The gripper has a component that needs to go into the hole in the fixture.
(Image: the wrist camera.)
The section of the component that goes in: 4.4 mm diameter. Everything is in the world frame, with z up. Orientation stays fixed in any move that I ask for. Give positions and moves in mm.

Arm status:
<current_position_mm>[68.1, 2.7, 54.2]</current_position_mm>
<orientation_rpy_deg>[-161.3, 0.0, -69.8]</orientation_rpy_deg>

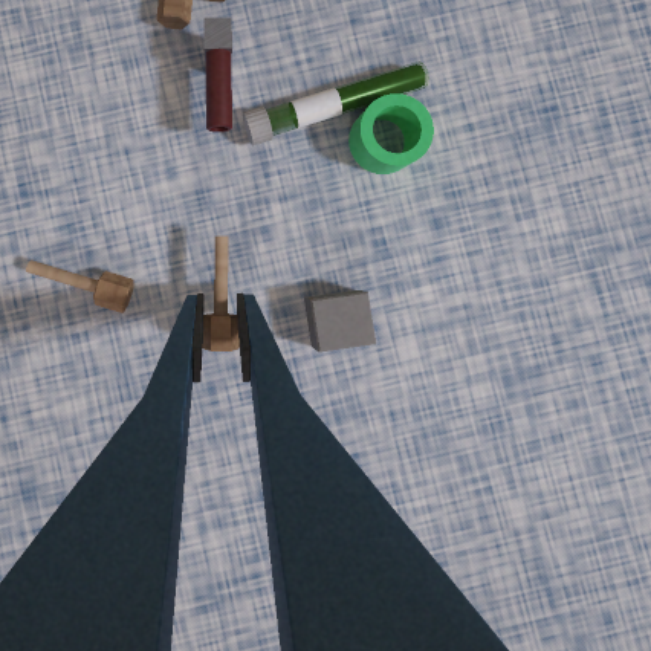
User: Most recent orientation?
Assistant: [-161.3, 0.0, -69.8]
